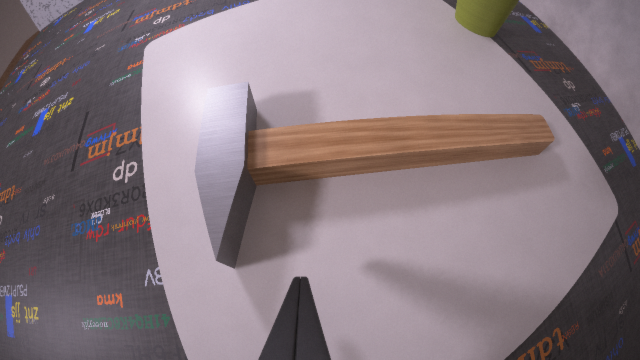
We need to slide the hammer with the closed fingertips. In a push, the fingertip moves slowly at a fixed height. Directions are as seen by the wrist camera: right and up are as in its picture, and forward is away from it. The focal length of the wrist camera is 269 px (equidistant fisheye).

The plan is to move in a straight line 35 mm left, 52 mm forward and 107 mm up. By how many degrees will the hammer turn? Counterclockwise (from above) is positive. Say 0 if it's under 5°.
0

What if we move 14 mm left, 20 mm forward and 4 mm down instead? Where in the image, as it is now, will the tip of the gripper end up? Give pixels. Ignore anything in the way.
[276, 271]

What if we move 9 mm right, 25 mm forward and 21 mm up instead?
[320, 225]

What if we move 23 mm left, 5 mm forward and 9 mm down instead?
[255, 290]

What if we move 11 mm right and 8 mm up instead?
[325, 262]

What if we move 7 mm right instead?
[317, 279]
